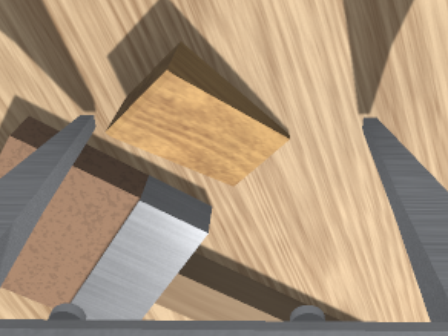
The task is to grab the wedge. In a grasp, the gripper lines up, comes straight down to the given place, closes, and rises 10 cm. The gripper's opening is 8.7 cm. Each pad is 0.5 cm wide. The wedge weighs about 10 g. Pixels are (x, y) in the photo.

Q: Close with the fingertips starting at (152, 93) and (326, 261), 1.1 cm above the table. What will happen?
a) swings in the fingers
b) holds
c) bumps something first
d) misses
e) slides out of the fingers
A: c
